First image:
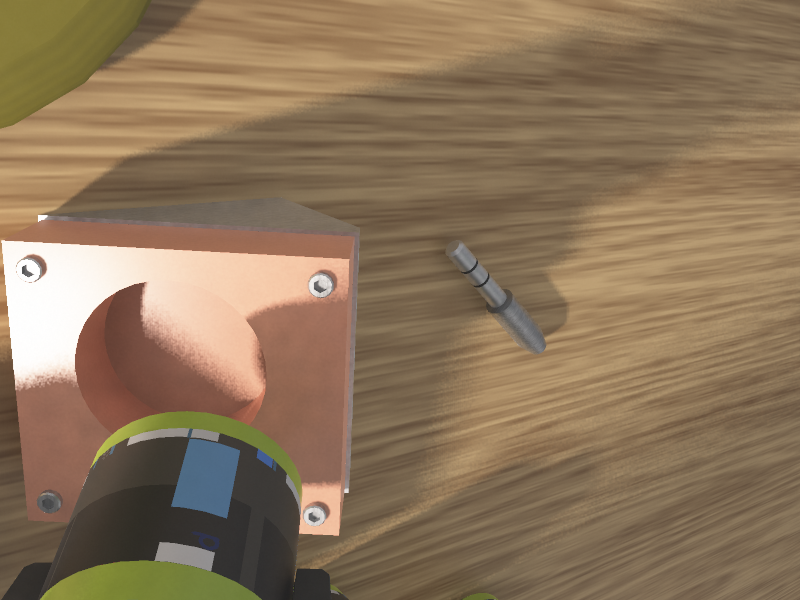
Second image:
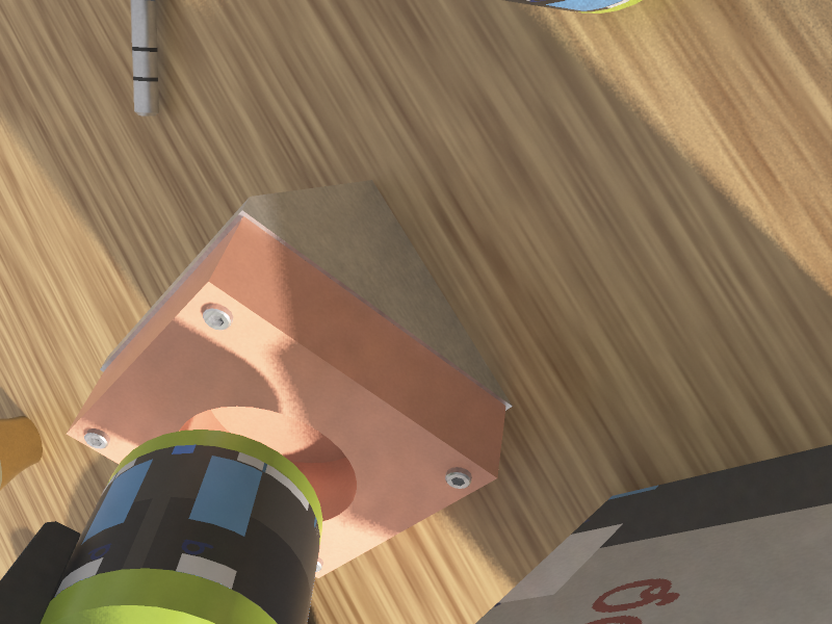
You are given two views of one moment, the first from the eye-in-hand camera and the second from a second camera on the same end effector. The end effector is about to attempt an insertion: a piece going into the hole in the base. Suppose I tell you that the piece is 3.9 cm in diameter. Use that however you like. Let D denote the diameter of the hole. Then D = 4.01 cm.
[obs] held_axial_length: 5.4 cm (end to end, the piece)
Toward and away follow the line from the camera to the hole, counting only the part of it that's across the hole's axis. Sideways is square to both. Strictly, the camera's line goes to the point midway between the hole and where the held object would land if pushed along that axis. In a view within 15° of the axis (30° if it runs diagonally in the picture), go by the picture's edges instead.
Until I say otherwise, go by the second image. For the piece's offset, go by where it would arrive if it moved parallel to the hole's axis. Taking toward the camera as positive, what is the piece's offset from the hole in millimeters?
15.6 mm
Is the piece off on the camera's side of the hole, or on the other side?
the camera's side
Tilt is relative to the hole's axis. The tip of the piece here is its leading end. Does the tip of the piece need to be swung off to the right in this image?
Yes.
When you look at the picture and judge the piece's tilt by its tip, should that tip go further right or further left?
The tip should go further right.
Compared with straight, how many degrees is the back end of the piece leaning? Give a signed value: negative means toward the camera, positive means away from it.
-16°
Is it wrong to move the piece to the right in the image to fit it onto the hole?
No
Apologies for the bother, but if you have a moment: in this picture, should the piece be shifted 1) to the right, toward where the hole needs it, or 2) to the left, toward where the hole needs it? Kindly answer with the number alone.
1
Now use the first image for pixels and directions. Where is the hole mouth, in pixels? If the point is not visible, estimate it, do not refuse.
[170, 371]
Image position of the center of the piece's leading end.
[199, 482]
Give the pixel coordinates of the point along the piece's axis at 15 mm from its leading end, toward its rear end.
[184, 546]
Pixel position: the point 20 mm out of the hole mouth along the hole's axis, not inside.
[142, 413]
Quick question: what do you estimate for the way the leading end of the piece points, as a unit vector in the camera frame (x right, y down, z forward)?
[-0.02, -0.55, 0.83]
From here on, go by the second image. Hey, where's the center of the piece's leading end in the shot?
[217, 509]
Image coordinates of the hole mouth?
[265, 469]
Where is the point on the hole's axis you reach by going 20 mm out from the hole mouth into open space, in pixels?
[235, 550]
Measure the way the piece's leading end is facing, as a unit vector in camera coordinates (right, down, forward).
[0.02, -0.48, 0.88]
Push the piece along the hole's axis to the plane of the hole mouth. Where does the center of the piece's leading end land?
[254, 418]
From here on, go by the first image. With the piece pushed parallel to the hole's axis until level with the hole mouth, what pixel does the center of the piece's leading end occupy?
[223, 429]
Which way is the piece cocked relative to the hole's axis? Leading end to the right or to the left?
left
